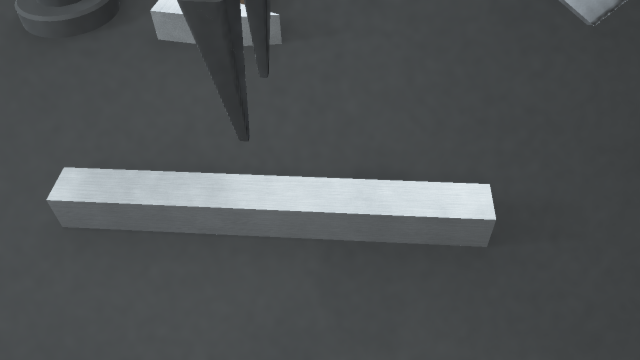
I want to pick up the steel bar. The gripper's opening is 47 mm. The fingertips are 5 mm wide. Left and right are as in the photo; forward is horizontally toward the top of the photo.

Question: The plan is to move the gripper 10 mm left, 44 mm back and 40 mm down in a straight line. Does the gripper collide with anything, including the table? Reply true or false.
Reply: false
